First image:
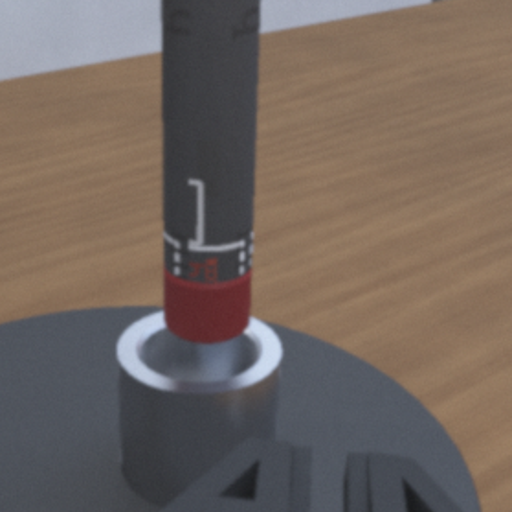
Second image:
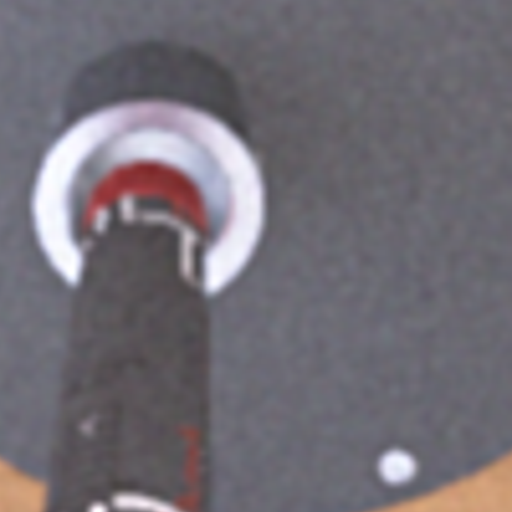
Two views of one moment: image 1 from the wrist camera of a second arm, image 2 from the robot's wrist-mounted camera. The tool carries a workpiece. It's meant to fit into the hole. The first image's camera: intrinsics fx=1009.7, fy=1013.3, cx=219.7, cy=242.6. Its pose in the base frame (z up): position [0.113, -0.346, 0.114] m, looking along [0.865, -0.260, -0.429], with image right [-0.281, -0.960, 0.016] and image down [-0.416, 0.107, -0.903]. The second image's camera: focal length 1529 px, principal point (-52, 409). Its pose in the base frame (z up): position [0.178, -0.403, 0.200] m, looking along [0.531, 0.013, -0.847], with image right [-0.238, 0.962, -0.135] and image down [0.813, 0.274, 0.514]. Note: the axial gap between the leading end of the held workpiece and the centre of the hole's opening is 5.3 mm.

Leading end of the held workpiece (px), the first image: (207, 324)
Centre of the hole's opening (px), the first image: (199, 347)
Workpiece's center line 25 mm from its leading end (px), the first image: (208, 181)
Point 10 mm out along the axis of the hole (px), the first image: (199, 294)
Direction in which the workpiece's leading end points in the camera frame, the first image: [-0.02, 0.90, 0.43]
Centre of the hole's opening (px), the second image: (148, 209)
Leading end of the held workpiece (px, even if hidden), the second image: (146, 211)
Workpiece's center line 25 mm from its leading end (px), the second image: (140, 307)
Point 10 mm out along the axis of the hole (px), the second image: (145, 244)
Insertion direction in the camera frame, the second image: [0.14, -0.51, 0.85]
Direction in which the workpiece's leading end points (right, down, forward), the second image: [0.14, -0.51, 0.85]
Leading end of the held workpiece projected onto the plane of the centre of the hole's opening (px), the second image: (147, 193)
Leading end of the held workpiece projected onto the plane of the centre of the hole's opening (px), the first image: (206, 352)
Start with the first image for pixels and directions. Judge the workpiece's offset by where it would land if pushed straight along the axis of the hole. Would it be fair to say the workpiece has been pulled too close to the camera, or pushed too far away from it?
pulled
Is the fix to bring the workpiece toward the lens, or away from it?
Away from the lens, 1.7 mm.
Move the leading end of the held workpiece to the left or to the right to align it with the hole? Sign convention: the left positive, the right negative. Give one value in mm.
1.2
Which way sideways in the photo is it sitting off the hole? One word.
right
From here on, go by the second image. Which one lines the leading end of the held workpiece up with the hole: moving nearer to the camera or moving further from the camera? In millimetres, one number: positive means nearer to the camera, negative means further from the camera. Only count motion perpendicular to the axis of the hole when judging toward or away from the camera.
-2.1
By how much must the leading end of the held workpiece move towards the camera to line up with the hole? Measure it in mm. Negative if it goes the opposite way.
-2.1
